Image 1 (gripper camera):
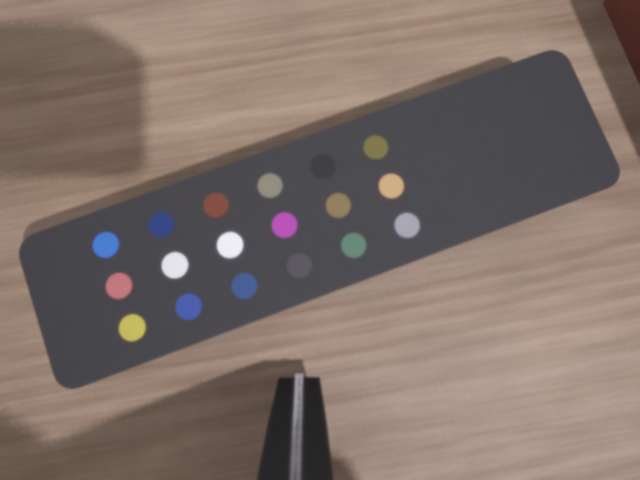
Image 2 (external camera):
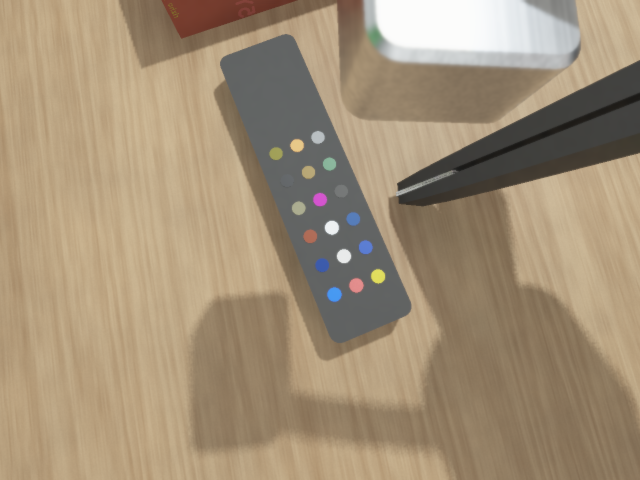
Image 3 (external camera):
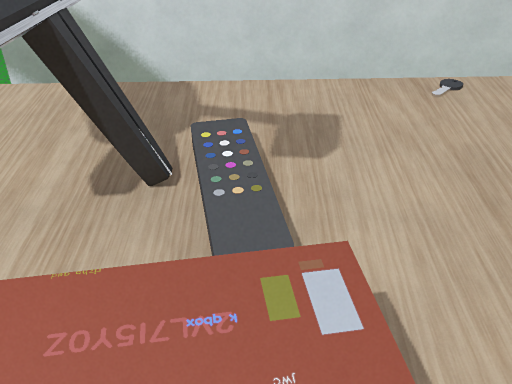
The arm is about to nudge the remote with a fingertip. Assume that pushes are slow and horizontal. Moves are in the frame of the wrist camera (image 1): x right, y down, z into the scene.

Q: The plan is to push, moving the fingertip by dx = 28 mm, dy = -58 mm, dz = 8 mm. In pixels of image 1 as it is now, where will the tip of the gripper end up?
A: (391, 202)

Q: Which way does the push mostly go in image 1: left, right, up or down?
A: up

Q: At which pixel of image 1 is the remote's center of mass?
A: (324, 216)

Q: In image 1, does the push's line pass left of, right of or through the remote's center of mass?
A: Right of it

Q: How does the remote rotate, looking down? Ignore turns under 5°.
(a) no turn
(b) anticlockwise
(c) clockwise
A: b

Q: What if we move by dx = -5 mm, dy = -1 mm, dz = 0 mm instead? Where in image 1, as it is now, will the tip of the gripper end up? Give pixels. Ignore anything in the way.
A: (284, 393)
